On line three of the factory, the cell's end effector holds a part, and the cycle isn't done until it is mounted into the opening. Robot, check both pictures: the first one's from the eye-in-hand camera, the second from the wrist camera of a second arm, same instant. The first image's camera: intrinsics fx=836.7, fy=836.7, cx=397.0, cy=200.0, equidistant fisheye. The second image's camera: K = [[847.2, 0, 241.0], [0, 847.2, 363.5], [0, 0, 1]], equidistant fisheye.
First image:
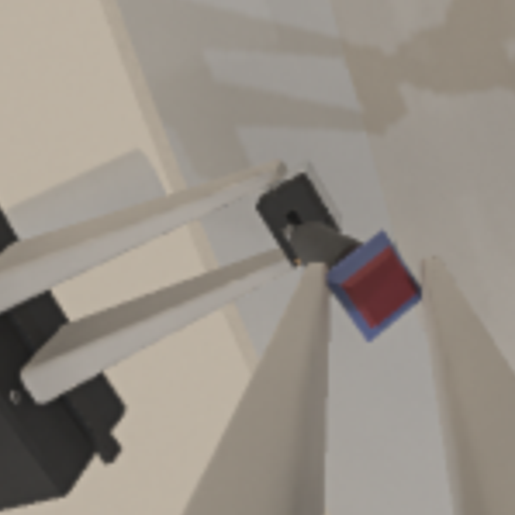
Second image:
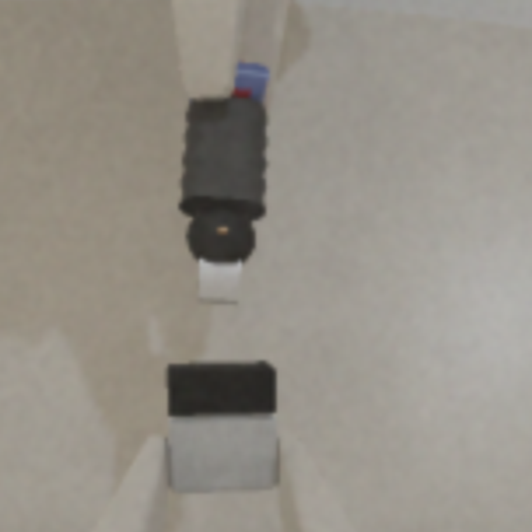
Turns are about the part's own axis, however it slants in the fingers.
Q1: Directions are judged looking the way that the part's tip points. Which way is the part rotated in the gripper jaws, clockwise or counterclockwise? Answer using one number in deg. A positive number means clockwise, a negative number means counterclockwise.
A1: -30

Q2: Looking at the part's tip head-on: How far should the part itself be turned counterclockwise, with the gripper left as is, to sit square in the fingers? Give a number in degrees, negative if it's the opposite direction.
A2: 30

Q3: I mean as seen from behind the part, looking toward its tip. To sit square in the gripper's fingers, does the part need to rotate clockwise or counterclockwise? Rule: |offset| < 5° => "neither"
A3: clockwise

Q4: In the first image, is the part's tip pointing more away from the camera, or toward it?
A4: away

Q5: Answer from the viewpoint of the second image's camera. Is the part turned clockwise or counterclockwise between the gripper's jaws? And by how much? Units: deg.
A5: clockwise, 30°
